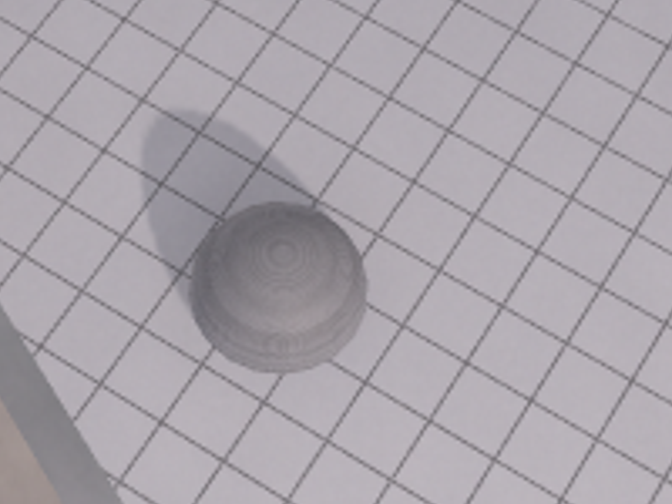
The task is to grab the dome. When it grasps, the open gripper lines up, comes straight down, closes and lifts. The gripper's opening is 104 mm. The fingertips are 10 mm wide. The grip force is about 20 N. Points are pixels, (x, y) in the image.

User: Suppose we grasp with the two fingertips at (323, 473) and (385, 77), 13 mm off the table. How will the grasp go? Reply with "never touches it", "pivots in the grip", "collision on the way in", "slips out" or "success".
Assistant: slips out
